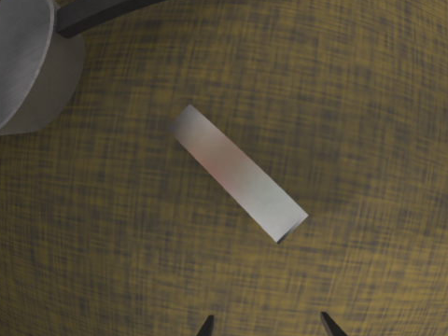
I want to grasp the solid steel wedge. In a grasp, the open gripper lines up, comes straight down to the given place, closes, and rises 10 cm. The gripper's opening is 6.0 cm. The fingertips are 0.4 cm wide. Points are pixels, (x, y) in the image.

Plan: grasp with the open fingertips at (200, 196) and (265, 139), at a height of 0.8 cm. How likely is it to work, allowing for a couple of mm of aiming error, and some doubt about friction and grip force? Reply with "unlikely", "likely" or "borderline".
likely
